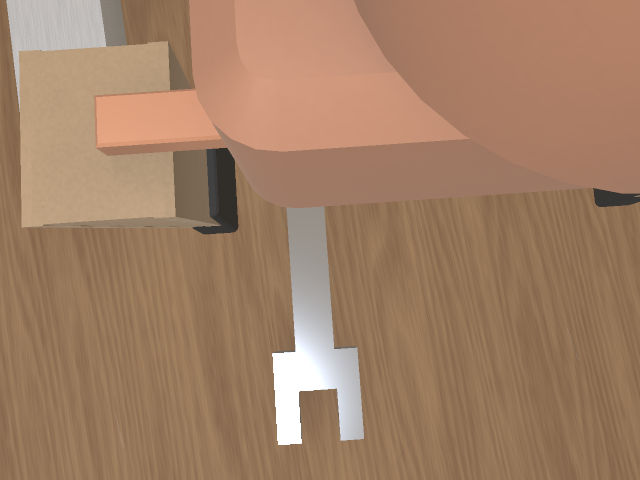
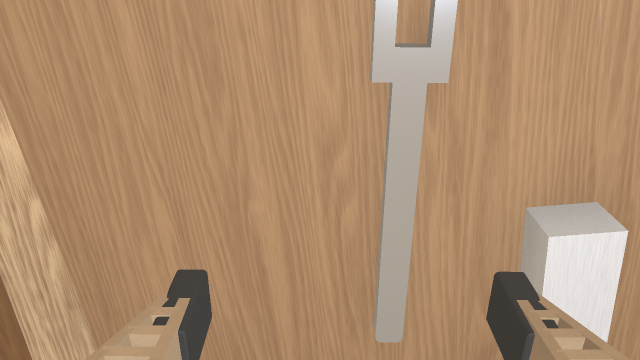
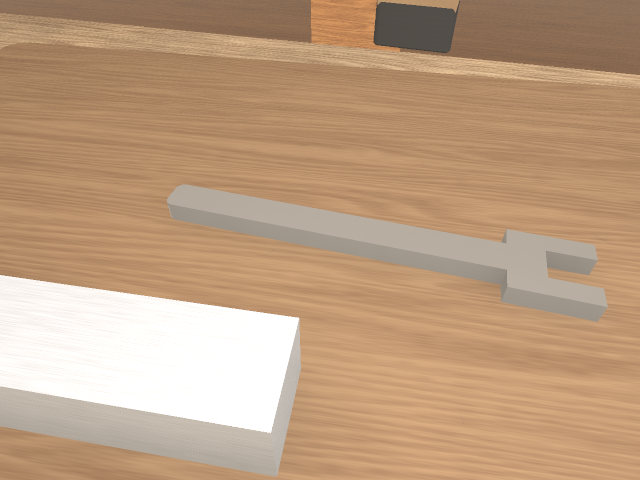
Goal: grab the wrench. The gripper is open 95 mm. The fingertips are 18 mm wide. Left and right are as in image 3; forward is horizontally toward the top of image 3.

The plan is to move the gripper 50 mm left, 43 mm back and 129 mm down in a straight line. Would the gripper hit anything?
Yes.
